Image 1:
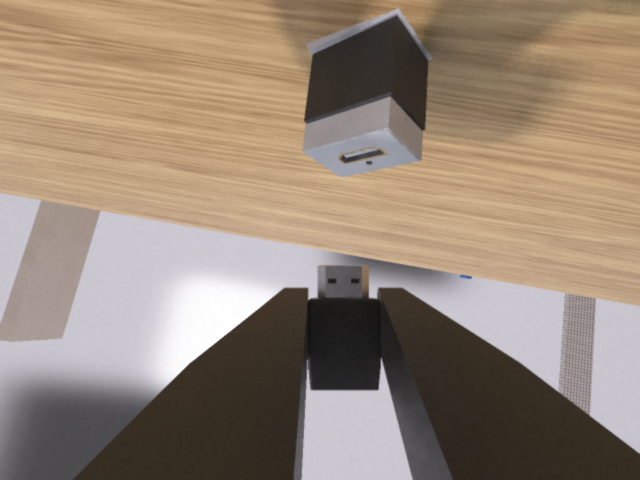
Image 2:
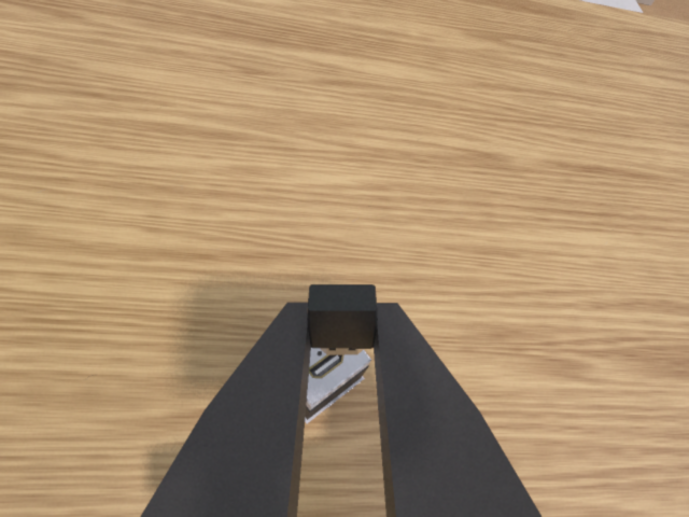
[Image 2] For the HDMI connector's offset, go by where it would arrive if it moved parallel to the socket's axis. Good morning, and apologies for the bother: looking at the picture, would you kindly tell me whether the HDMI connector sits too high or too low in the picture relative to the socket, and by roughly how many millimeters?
Too low, by 3.1 mm

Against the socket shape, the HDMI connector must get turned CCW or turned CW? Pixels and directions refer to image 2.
CCW

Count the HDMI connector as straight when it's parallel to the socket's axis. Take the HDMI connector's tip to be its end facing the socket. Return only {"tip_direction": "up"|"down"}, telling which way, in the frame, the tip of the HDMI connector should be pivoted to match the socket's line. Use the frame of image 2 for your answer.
{"tip_direction": "up"}

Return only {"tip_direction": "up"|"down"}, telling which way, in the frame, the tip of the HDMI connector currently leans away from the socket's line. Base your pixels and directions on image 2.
{"tip_direction": "down"}

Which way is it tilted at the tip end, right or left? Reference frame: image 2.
right

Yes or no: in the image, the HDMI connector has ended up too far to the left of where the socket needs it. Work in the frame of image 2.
No

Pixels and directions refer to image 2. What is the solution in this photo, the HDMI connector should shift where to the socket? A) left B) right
A

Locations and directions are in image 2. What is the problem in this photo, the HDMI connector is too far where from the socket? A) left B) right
B
